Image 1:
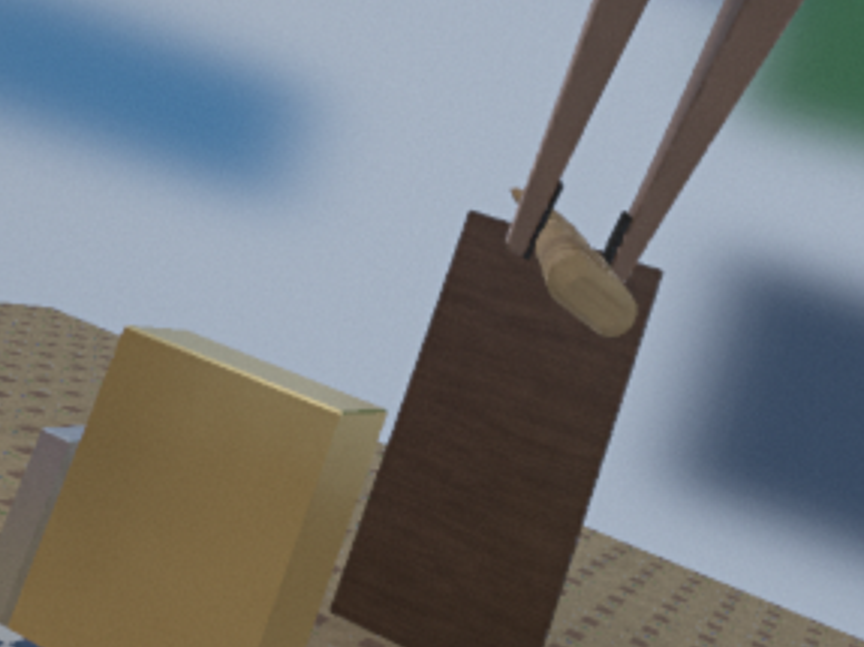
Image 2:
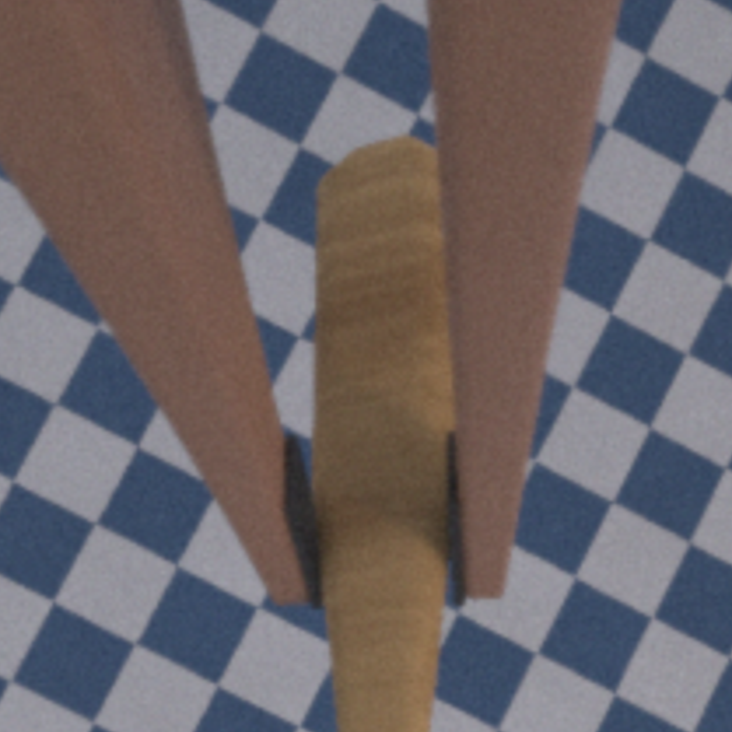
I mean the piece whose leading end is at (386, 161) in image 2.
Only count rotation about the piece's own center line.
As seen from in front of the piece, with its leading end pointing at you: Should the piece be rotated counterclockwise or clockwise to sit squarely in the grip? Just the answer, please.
counterclockwise
